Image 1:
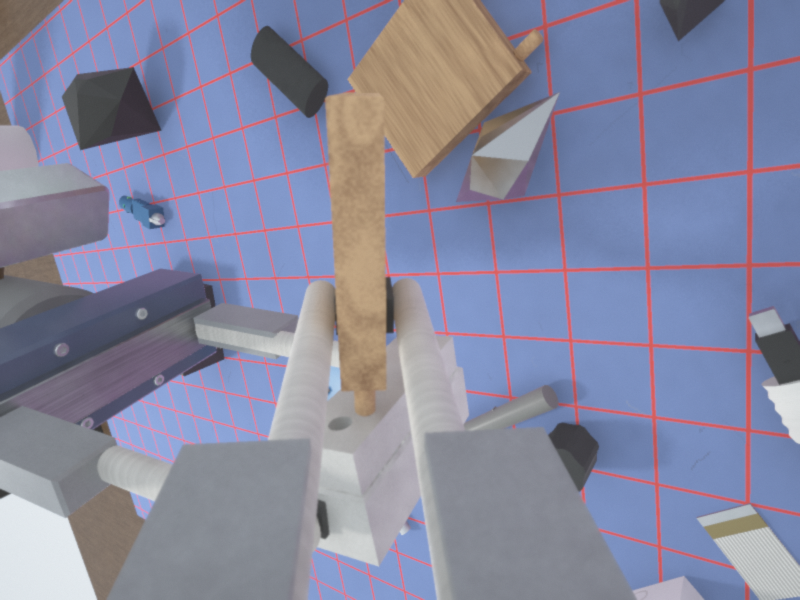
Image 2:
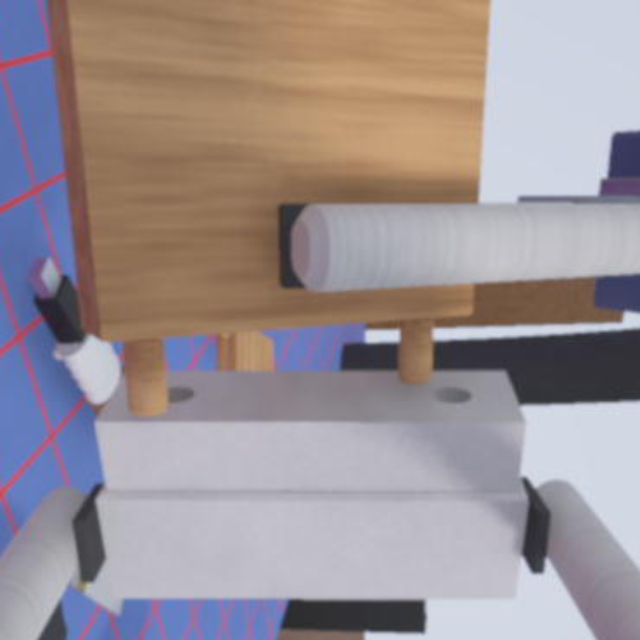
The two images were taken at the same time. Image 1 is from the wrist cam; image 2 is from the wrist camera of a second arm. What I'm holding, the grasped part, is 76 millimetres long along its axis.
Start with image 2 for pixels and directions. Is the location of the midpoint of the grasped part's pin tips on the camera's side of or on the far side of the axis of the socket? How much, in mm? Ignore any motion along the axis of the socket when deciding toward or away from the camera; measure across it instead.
camera's side, 6 mm

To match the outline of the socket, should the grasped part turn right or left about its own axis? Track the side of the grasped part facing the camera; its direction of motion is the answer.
left

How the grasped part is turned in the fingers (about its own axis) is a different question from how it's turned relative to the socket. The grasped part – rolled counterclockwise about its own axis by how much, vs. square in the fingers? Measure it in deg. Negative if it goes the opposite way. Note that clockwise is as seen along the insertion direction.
-2

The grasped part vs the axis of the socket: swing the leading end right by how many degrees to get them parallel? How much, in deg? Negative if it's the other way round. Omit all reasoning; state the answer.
1

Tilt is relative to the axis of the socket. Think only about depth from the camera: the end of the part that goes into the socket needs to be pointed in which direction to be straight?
Away from the camera

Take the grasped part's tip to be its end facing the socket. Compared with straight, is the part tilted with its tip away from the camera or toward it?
It's tilted with its tip toward the camera.
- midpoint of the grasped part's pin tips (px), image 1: (366, 366)
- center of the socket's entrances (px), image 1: (381, 380)
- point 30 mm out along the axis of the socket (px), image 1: (362, 283)
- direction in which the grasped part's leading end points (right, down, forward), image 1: [0.00, 0.91, 0.40]
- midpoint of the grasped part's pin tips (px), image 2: (292, 395)
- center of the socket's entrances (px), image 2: (313, 395)
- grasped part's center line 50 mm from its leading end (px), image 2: (285, 14)
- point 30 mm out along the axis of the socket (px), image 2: (308, 196)
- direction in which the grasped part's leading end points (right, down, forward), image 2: [-0.01, 0.93, 0.36]
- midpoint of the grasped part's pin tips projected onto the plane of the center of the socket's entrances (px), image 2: (292, 411)
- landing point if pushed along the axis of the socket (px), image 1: (367, 374)
